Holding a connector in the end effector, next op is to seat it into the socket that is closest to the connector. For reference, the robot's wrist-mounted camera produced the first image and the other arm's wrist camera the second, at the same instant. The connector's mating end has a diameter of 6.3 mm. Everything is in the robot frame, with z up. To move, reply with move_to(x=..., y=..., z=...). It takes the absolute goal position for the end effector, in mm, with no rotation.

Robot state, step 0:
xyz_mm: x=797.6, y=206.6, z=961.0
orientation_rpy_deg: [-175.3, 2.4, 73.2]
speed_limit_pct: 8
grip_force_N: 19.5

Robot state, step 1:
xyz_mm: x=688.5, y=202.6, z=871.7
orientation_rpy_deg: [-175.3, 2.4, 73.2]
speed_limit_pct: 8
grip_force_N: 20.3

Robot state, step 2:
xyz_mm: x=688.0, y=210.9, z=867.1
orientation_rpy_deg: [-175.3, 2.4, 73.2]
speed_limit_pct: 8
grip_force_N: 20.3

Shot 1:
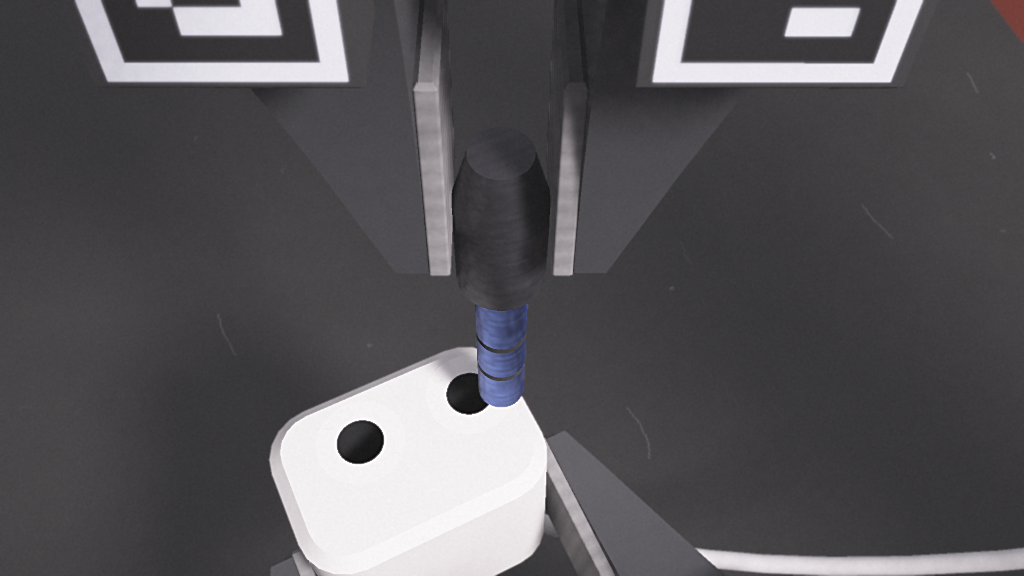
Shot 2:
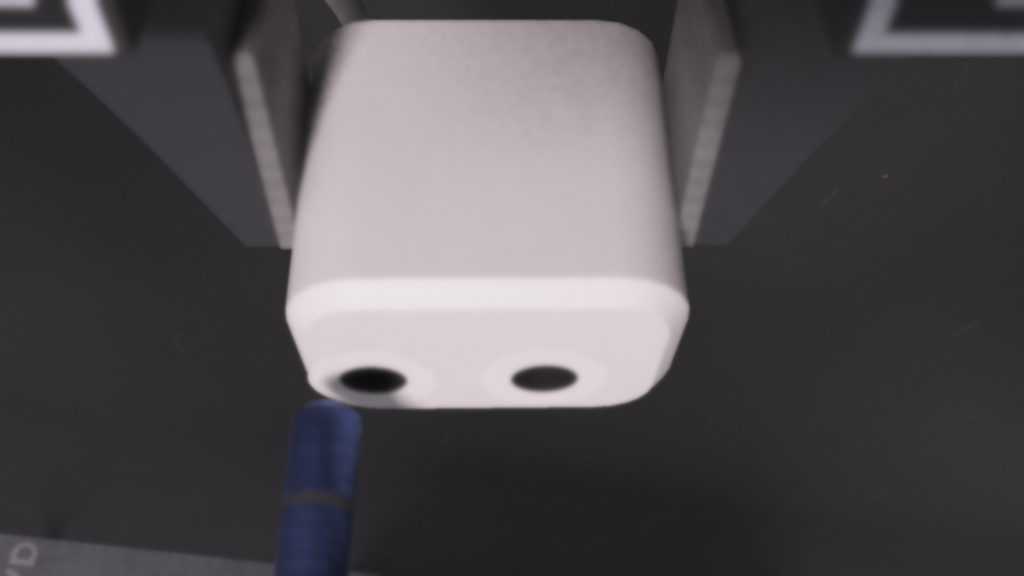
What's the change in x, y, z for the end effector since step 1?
x=-0.5, y=8.3, z=-4.6
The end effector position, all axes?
x=688.0, y=210.9, z=867.1
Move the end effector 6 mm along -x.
move_to(x=682.0, y=210.9, z=867.1)
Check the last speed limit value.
8%
